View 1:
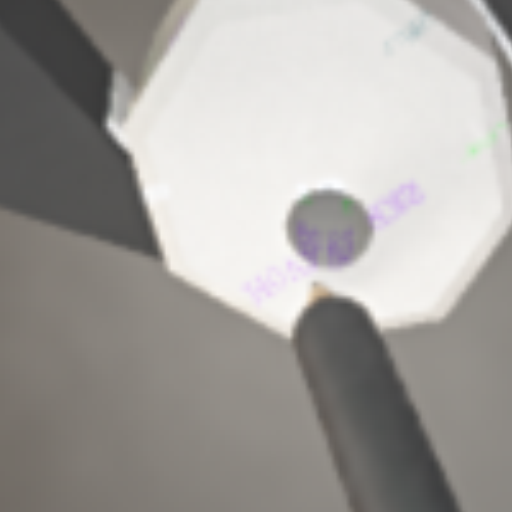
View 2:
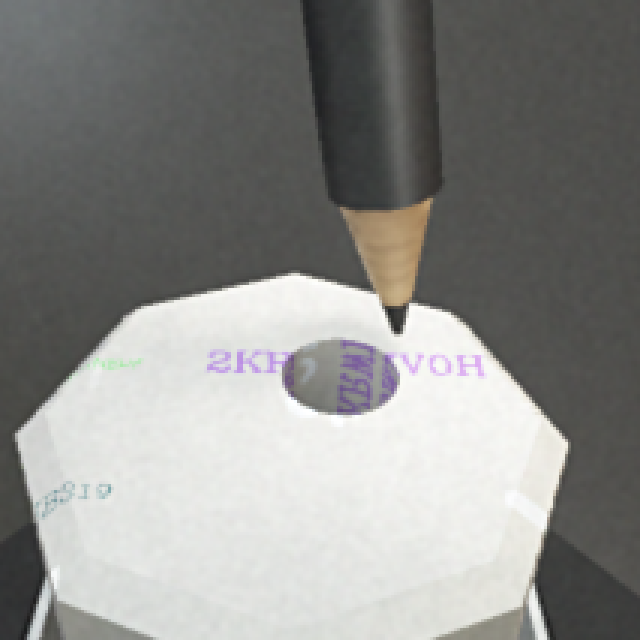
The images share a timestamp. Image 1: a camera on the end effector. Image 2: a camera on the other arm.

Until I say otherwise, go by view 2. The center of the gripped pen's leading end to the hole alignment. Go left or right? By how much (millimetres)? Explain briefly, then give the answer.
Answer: Leading end at (397, 332), hole at (340, 375)
Gap along the axis ≈ 1.3 mm
Pushed straight in, it lands at (396, 345)
Its miss has a component of 53.5 px right
Scale that way ≈ 13.64 px/mm
Offset = 53.5 / 13.64 = 3.9 mm
Answer: 3.9 mm left

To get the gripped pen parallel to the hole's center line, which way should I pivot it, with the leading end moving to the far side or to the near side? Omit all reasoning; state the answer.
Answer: far side

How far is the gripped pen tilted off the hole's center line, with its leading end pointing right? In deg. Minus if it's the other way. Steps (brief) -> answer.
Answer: Leading end at (397, 332)
20 mm back along its center line: (372, 69)
If it were straight, that would be at (423, 77)
The difference has a component of 50.7 px left
At about 16.07 px/mm, that's 50.7 / 16.07 = 3.2 mm
Its rear end leans asin(3.2 / 20) = 9° that way, so its leading end points right
Answer: 9

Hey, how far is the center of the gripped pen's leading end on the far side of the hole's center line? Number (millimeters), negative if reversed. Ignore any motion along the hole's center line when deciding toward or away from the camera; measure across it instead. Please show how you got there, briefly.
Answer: View 2: leading end at (397, 332), hole at (340, 375)
View 1: leading end at (314, 284), hole at (329, 229)
Let g be the gap along the axis, d the offset away from view 2's camera, and s the offset to the right in view 2
s ≈ 3.9 mm
In view 2 it looks 3.4 mm out along the axis: 0.76 g + 0.65 d - 0.02 s = 3.4
In view 1 it looks -1.2 mm across the axis (right is positive): 0.54 d - 0.84 s = -1.2
Solving: g = 1.3 mm, d = 3.8 mm
Answer: 3.8
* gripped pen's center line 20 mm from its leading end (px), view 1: (349, 371)
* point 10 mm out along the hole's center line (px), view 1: (327, 269)
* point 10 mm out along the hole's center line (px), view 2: (346, 260)
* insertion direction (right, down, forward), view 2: [-0.02, 0.79, 0.61]
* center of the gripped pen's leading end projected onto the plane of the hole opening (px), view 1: (314, 279)
